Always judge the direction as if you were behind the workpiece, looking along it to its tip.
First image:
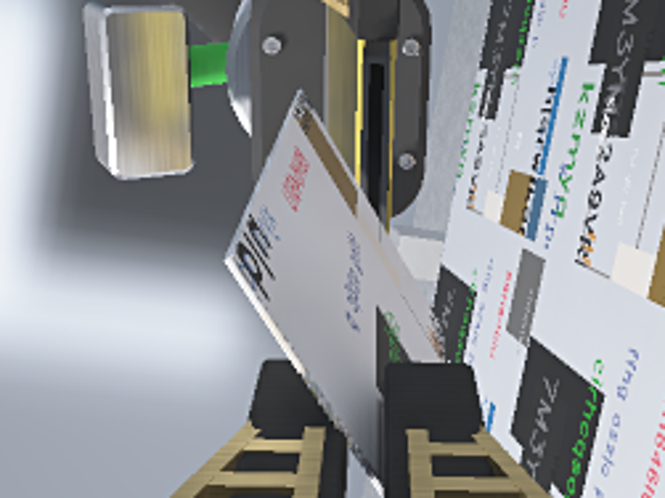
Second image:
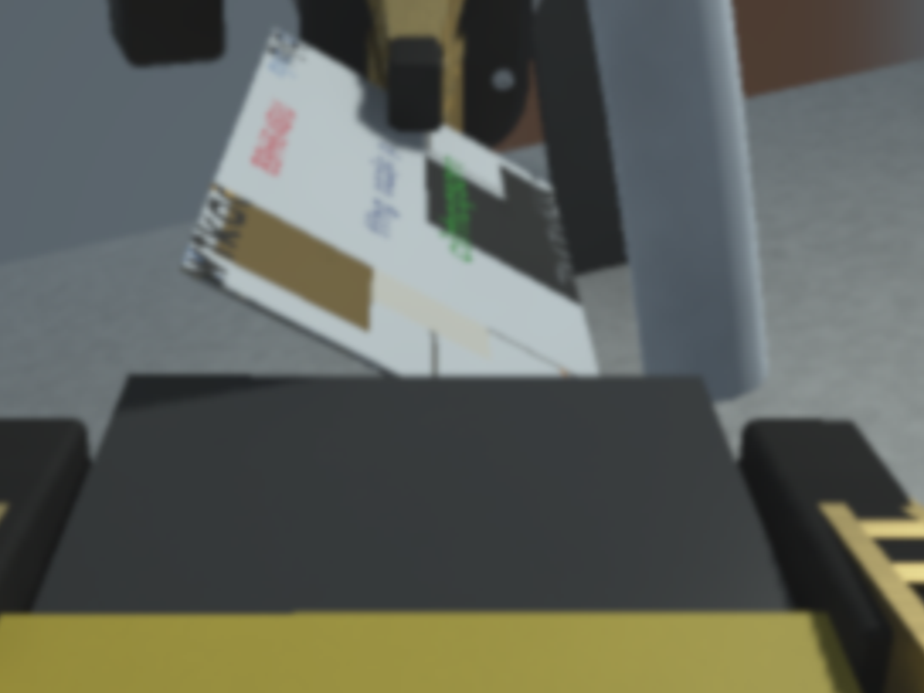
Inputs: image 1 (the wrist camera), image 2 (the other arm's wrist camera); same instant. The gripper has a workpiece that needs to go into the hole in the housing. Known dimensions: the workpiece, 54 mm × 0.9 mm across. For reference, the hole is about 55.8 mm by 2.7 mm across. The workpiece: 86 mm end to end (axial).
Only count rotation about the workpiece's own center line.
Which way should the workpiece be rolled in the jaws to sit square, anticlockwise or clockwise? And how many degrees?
30.9 degrees clockwise
